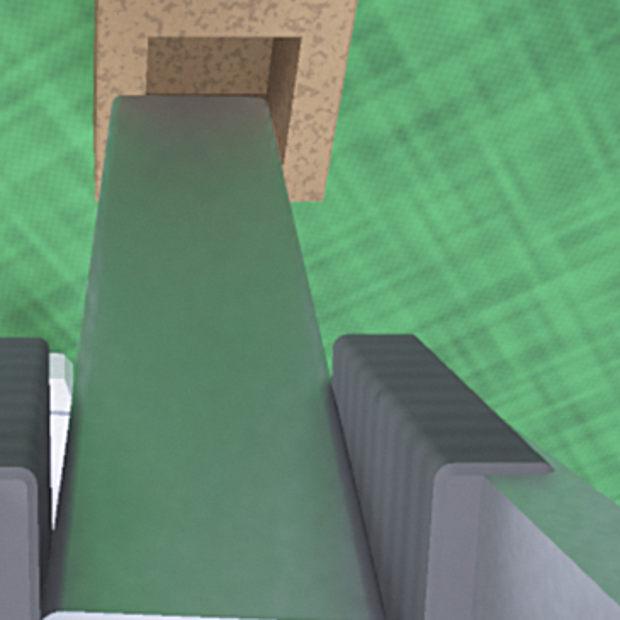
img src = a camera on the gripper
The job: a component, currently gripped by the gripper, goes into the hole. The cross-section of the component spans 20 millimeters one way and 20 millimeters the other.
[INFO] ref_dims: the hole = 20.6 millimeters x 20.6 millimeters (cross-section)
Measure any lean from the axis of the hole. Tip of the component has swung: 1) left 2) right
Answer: 2
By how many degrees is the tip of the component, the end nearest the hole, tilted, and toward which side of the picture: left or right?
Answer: 2° to the right
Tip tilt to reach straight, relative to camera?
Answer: 14° toward the camera.
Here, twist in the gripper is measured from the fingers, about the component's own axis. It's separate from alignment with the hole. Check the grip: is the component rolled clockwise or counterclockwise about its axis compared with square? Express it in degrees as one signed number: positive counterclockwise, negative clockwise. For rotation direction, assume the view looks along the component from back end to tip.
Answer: 0
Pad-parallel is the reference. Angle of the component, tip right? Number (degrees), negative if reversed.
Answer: 4
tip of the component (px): [186, 169]
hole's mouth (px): [218, 103]
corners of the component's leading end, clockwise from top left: [111, 94], [269, 97], [258, 241], [109, 237]
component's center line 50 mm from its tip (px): [193, 365]
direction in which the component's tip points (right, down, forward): [0.06, -0.47, 0.88]
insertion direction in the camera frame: [-0.01, -0.66, 0.75]
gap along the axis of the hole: 14.1 mm
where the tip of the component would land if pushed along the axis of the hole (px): [178, 112]
